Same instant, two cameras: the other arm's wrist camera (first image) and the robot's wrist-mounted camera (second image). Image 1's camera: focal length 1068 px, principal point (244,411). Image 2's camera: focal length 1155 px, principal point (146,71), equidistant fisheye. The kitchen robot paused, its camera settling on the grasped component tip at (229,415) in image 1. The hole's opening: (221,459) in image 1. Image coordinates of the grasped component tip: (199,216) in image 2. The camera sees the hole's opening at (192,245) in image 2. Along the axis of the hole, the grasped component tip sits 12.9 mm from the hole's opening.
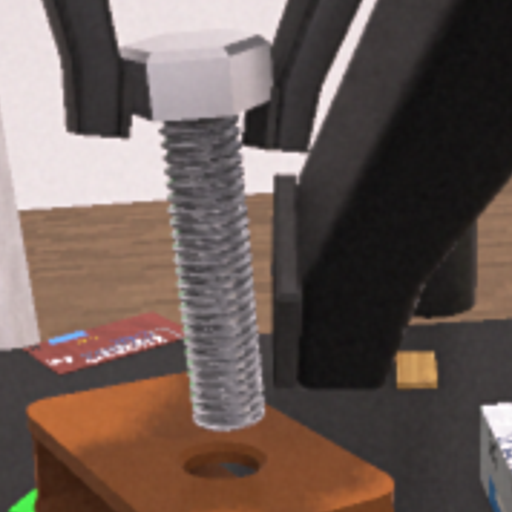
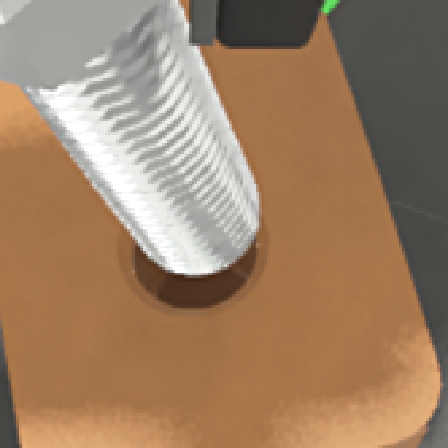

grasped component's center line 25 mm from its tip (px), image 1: (220,330)
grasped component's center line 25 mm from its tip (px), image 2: (164,156)
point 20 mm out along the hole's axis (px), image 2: (182,195)
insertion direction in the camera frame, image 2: [0.11, 0.50, 0.86]
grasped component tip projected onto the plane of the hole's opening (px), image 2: (204,246)
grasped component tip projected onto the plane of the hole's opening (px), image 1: (229,459)
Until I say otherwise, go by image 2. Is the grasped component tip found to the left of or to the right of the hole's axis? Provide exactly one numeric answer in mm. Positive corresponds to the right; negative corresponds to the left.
1.9
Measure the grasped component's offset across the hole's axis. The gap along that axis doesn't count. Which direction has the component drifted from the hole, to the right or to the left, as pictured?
It has drifted to the right.
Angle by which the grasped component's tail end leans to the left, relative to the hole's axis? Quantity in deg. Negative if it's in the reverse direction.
7
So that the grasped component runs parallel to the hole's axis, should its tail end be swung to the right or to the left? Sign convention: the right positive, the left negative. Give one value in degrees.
7
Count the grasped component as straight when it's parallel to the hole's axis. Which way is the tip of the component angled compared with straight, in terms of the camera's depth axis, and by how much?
Away from the camera, 3°
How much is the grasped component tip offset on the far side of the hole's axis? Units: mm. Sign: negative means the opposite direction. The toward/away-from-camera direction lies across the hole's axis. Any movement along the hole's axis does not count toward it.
-0.7
